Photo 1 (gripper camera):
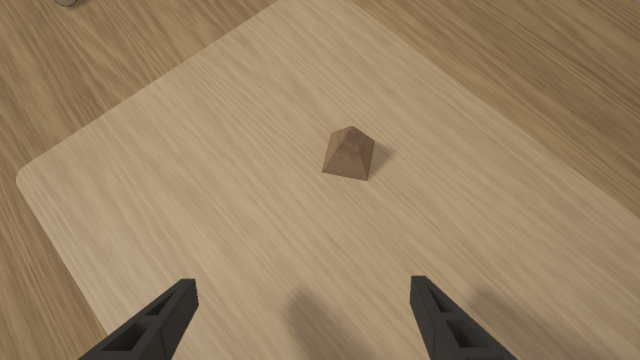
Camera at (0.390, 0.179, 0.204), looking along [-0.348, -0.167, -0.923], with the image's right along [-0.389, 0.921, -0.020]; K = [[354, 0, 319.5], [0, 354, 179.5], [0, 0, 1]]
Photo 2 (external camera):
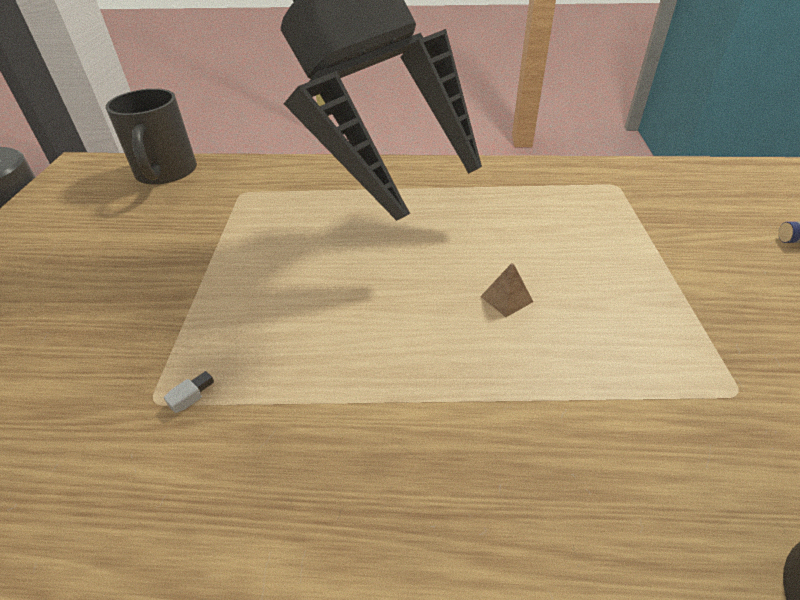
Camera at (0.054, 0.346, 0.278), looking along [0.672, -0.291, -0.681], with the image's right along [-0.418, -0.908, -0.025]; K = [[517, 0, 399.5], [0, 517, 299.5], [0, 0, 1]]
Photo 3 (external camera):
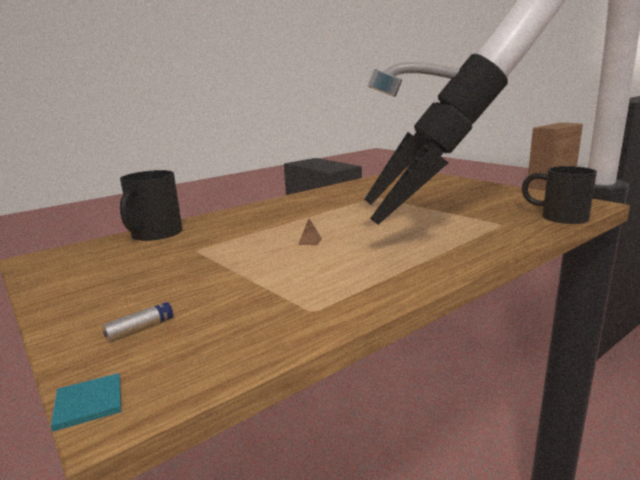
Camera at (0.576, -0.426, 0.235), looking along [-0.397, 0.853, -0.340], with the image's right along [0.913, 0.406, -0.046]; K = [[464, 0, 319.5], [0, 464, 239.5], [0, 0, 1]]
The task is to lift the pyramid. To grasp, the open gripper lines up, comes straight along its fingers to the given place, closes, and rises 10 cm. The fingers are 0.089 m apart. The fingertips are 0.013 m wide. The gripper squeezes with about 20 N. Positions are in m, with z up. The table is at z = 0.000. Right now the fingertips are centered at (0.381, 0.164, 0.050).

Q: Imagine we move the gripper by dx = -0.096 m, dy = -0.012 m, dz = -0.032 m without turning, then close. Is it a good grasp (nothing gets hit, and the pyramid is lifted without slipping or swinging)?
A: Yes.

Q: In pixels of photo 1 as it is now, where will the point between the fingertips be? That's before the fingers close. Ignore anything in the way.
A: (353, 134)
